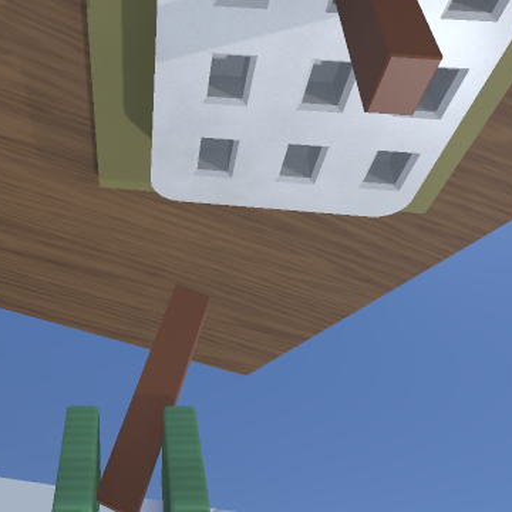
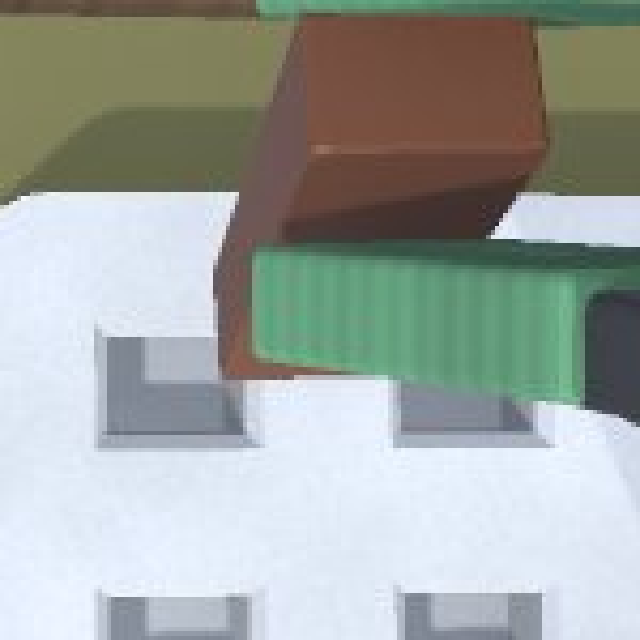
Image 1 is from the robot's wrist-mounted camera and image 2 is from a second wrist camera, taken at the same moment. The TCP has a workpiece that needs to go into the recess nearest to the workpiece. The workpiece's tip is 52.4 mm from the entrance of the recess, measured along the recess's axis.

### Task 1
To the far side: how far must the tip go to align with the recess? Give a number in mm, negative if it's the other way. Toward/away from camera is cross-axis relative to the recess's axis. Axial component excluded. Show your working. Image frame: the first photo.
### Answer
Tip at (191, 300), recess at (214, 158)
Gap along the axis ≈ 52.4 mm
Pushed straight in, it lands at (196, 158)
Its miss has a component of 0.1 px to the far side
Scale that way ≈ 2.06 px/mm
Offset = 0.1 / 2.06 = 0.0 mm
=> 0.0
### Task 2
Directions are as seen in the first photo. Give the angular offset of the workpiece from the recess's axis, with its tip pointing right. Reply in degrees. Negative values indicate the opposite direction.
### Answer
17
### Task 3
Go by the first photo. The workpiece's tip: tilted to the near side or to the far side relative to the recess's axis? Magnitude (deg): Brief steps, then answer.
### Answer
If it were straight, the workpiece would be seen about 62° from end-on
It's seen about 68° from end-on
Its rear end leans 68 - 62 = 6° to the far side, so its tip points to the near side
=> 6° to the near side
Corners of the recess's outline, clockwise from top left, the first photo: (201, 140), (234, 143), (227, 174), (196, 172)
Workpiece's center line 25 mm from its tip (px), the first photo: (158, 391)
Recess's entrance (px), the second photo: (179, 385)
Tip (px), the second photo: (300, 325)
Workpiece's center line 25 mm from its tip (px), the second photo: (350, 225)
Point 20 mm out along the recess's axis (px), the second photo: (220, 390)
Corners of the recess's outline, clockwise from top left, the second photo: (108, 336), (248, 337), (249, 434), (109, 435)
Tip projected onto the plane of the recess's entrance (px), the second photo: (173, 329)
